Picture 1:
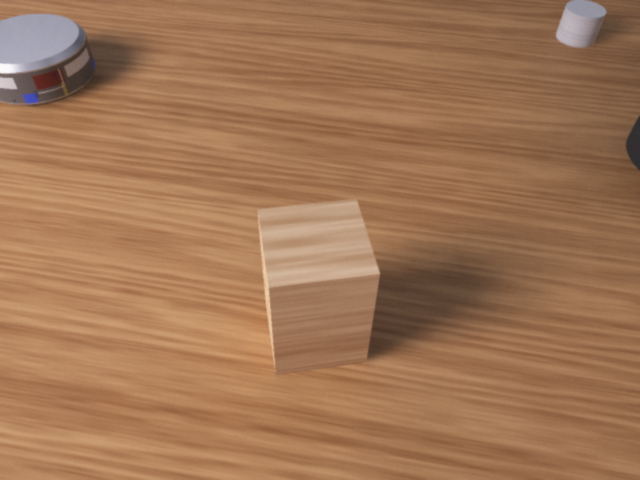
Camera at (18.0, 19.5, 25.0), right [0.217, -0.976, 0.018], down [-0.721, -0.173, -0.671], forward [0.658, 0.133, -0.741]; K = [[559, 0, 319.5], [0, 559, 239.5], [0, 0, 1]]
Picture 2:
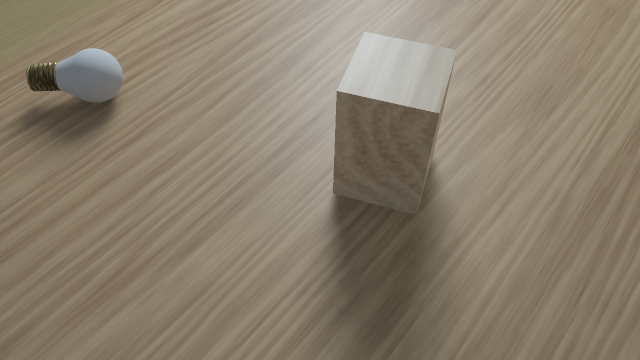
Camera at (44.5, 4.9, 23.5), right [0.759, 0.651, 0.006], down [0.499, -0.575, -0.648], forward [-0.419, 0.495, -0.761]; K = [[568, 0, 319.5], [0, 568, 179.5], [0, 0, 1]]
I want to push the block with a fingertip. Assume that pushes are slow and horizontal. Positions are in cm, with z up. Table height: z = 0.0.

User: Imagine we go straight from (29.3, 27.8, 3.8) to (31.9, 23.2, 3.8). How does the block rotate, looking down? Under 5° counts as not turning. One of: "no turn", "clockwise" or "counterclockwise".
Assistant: counterclockwise
